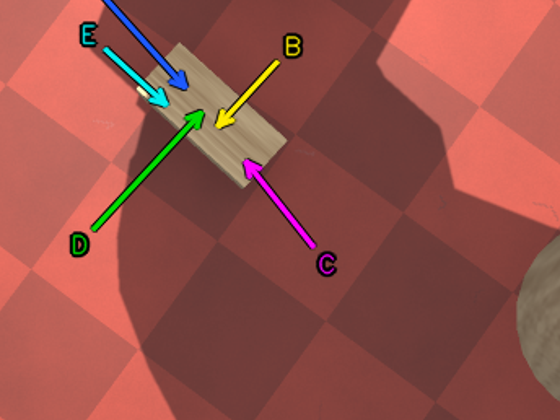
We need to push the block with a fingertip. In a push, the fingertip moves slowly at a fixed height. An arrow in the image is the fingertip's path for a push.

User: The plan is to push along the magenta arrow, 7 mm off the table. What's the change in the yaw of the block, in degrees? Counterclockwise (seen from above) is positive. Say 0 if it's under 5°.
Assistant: 0

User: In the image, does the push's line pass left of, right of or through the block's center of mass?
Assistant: Through it

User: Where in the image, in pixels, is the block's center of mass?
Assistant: [211, 116]

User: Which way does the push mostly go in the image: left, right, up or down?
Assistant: up

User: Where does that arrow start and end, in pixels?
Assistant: From [312, 246] to [246, 162]
